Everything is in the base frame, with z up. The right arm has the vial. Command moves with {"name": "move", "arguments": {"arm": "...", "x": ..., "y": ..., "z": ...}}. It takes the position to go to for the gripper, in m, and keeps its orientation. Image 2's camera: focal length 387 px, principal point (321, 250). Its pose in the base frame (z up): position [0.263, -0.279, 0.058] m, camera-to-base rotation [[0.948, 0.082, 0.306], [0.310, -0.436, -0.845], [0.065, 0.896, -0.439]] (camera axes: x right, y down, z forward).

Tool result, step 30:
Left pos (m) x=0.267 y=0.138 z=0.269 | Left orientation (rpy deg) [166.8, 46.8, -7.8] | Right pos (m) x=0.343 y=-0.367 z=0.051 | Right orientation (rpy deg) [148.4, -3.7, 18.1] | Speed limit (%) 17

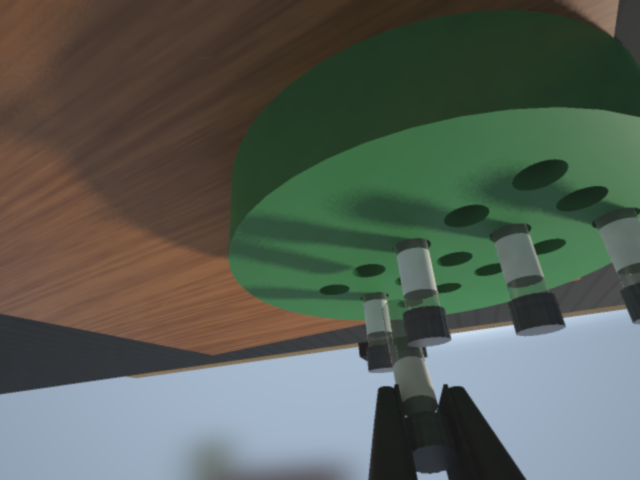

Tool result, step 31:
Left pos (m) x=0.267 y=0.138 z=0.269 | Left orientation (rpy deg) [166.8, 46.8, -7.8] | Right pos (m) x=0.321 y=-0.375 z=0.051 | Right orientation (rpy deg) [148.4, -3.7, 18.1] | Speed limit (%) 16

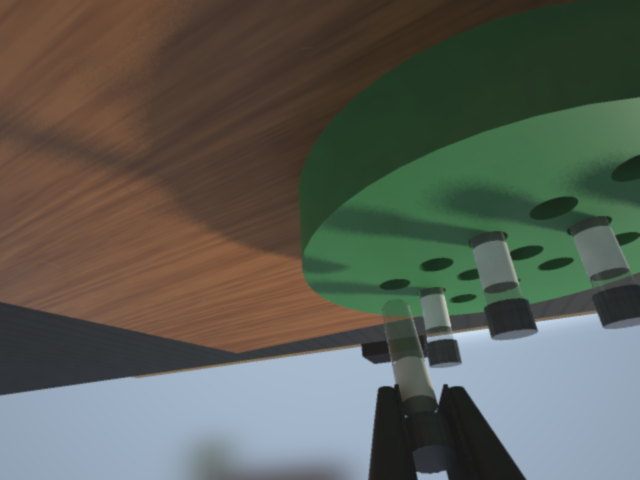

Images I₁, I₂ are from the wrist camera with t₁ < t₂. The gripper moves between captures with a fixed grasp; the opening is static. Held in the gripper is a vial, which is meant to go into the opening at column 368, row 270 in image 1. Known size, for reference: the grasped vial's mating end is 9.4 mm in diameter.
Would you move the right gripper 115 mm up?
{"name": "move", "arguments": {"arm": "right", "x": 0.321, "y": -0.375, "z": 0.166}}
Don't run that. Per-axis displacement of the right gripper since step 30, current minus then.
x=-0.022 y=-0.008 z=0.000
